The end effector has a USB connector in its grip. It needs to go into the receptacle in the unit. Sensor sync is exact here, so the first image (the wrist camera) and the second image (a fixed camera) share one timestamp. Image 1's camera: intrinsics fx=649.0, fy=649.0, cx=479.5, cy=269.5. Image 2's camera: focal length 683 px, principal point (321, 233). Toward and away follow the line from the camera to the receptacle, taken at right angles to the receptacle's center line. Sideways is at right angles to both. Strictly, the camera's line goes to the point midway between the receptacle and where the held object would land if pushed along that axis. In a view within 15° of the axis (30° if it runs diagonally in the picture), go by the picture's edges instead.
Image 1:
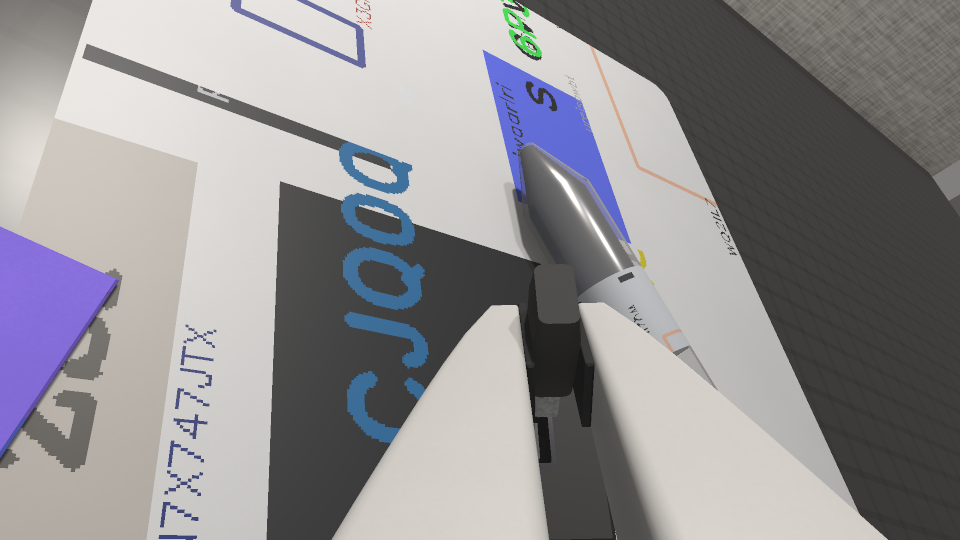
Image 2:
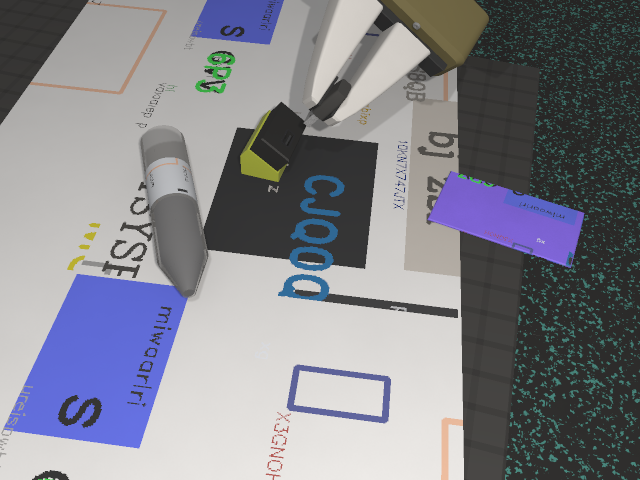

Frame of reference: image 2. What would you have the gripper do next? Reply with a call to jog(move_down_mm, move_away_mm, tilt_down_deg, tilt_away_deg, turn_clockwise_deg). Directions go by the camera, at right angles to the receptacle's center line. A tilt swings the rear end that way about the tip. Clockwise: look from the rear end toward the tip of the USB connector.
jog(0.0, 0.2, 0, 0, 0)

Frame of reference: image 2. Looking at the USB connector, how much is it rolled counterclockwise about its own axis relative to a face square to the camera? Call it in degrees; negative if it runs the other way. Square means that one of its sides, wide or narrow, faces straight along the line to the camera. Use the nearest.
14.4
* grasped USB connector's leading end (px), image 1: (544, 392)
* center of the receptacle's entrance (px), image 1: (539, 439)
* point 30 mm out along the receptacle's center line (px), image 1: (546, 377)
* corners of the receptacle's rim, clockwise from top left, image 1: (528, 416), (547, 416), (551, 462), (531, 463)
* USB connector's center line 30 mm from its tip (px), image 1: (554, 313)
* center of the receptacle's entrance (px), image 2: (288, 138)
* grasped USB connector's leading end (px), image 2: (308, 119)
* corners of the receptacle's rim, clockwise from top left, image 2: (288, 130), (293, 134), (287, 146), (282, 141)
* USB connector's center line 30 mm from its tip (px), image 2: (338, 93)
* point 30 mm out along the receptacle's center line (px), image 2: (315, 114)
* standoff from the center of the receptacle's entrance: 23.1 mm
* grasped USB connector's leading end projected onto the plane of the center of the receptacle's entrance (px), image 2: (287, 138)
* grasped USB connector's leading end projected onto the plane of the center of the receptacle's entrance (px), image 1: (539, 438)
